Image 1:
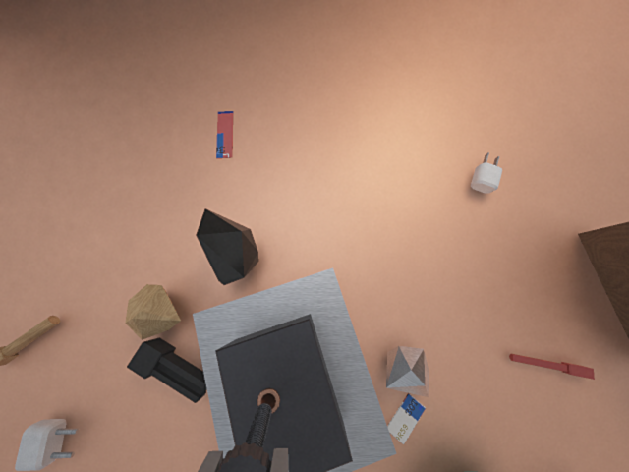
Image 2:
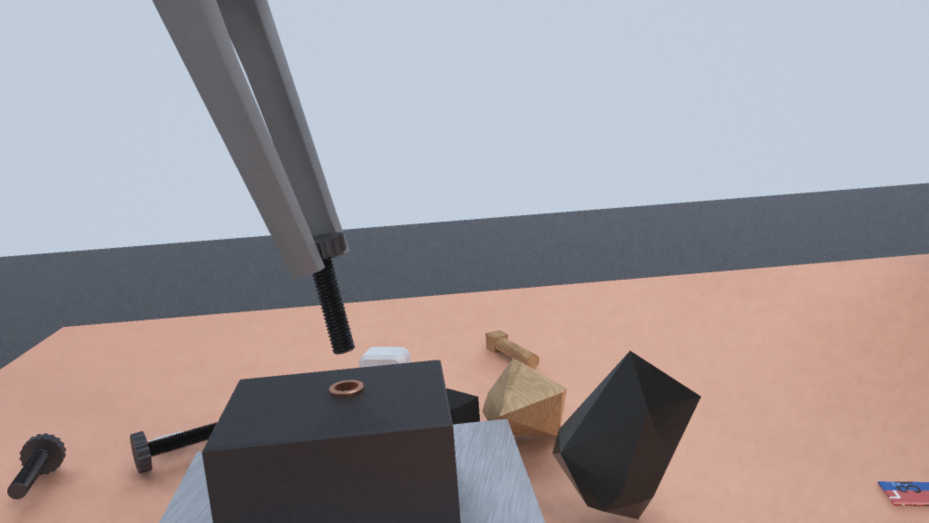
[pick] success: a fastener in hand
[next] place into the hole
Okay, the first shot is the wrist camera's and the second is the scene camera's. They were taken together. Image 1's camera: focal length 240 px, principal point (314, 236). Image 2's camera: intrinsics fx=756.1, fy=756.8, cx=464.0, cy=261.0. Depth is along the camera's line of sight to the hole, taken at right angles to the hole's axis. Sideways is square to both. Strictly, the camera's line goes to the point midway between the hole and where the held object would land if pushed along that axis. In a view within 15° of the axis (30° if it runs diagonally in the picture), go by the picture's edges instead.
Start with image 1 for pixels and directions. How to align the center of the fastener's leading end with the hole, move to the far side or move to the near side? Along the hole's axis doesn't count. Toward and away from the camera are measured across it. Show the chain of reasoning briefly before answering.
Image 1: tip at (264, 411), hole at (268, 401)
Image 2: tip at (344, 350), hole at (346, 386)
Let g be the gap along the axis, d the offset away from image 1's camera, and s the offset to the right in image 1
s ≈ 0.1 mm
In image 1 it looks 5.2 mm out along the axis: 0.38 g + 0.92 d = 5.2
In image 2 it looks 15.3 mm out along the axis: 0.93 g + 0.27 d - 0.25 s = 15.3
Solving: g = 16.9 mm, d = -1.3 mm
=> far side
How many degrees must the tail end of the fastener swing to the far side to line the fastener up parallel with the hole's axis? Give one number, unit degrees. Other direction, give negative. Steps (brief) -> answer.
If it were straight, the fastener would be seen about 24° from end-on
It's seen about 32° from end-on
Its tail end leans 32 - 24 = 8° to the far side, so its tip points to the near side
=> -8
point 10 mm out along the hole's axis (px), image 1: (265, 408)
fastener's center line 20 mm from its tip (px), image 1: (257, 434)
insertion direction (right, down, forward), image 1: [0.00, 0.24, 0.97]
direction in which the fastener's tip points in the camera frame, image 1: [-0.02, 0.10, 1.00]
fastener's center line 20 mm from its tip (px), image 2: (332, 306)
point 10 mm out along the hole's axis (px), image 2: (344, 364)
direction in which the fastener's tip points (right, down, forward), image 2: [0.22, 0.95, 0.21]
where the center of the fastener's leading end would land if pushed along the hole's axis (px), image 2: (348, 386)
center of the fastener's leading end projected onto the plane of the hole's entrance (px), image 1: (269, 400)
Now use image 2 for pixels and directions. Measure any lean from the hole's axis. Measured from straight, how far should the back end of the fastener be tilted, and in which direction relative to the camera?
2°, toward the camera
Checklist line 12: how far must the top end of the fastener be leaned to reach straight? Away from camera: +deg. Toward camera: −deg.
-2°
